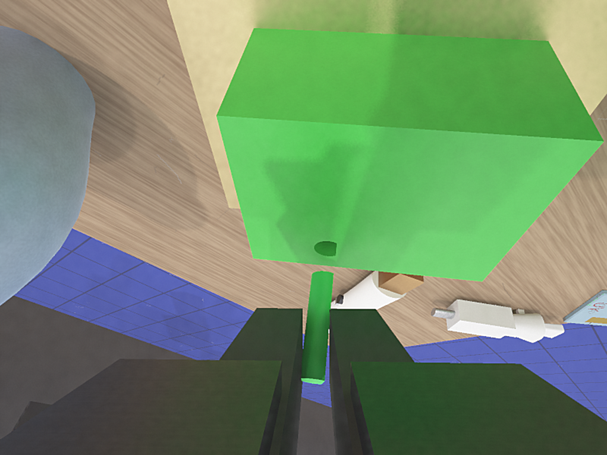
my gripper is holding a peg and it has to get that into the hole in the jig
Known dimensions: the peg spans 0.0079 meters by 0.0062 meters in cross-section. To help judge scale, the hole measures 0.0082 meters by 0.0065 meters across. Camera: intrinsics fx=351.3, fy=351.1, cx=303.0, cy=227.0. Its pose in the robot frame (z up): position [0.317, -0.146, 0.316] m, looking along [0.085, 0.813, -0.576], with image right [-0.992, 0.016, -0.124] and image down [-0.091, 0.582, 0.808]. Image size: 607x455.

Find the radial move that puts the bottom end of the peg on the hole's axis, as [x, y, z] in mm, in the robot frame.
[-0.3, -8.7, 0.0]

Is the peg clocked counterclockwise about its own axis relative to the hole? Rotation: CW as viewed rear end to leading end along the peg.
No

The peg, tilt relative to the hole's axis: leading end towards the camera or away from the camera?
Towards

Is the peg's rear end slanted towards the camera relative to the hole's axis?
No

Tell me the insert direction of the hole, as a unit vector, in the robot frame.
[0.00, 0.00, -1.00]

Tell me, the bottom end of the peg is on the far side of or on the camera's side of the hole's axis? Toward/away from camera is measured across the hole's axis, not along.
Far side

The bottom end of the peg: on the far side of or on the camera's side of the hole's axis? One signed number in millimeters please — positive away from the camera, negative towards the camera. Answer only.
8.7

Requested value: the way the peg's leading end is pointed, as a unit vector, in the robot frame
[0.00, -0.08, -1.00]
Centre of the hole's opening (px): [328, 248]
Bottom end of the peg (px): [324, 276]
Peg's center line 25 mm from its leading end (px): [316, 362]
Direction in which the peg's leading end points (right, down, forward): [0.12, -0.85, 0.51]
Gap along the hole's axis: 4.5 mm
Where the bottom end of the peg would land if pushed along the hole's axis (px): [325, 263]
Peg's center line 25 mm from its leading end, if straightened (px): [316, 360]
